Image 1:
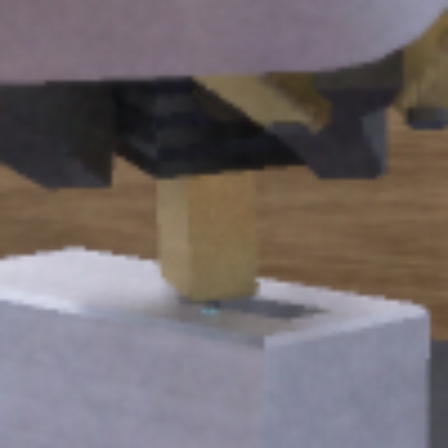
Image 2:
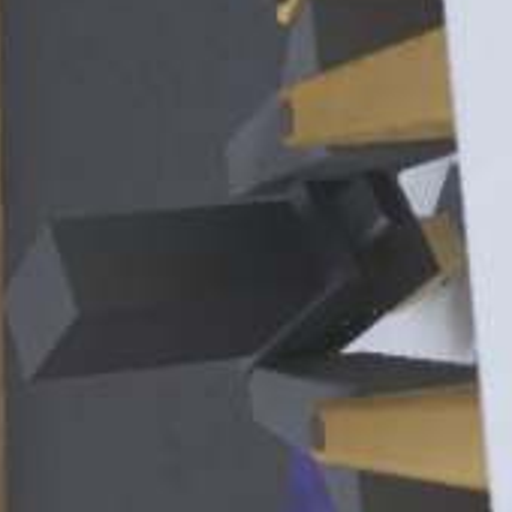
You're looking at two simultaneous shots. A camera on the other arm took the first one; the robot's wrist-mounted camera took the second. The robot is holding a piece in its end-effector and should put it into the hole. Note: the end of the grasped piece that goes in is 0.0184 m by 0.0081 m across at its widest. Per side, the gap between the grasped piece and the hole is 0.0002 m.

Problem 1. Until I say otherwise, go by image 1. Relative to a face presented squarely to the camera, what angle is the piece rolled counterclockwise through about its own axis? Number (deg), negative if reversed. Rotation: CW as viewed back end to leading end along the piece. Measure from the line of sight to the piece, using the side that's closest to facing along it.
12
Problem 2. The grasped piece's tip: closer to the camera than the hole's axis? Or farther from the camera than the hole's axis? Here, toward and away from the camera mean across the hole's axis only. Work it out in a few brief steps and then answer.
Image 1: leading end at (208, 286), hole at (251, 305)
Image 2: leading end at (427, 265), hole at (448, 225)
Let g be the gap along the axis, d the offset away from image 1's camera, and s the offset to the right in image 1
s ≈ -5.2 mm
In image 1 it looks 2.2 mm out along the axis: 0.98 g + 0.18 d = 2.2
In image 2 it looks 3.1 mm out along the axis: 0.7 g + 0.67 d + 0.24 s = 3.1
Solving: g = 1.3 mm, d = 5.1 mm
So: Farther
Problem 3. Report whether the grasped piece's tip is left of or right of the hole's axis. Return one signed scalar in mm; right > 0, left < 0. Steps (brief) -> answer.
Leading end at (208, 286), hole at (251, 305)
Gap along the axis ≈ 1.3 mm
Pushed straight in, it lands at (208, 297)
Its miss has a component of 43.6 px left
Scale that way ≈ 8.32 px/mm
Offset = 43.6 / 8.32 = 5.2 mm
So: -5.2
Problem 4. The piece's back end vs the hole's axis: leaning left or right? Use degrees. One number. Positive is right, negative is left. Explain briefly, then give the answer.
Leading end at (208, 286)
20 mm back along its center line: (200, 122)
If it were straight, that would be at (213, 121)
The difference has a component of 12.5 px left
At about 8.24 px/mm, that's 12.5 / 8.24 = 1.5 mm
Its back end leans asin(1.5 / 20) = 4° that way, so its leading end points right
So: -4
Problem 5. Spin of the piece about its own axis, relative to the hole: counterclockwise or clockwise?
Clockwise
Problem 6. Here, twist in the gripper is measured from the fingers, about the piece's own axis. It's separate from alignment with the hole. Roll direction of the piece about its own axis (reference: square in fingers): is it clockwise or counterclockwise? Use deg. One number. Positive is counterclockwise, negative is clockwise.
26
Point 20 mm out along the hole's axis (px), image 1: (256, 137)
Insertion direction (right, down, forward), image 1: [-0.02, 1.00, -0.05]
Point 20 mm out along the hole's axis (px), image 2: (353, 222)
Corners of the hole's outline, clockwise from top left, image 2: (450, 161), (486, 181), (446, 288), (414, 265)
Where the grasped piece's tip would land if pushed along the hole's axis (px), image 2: (433, 265)
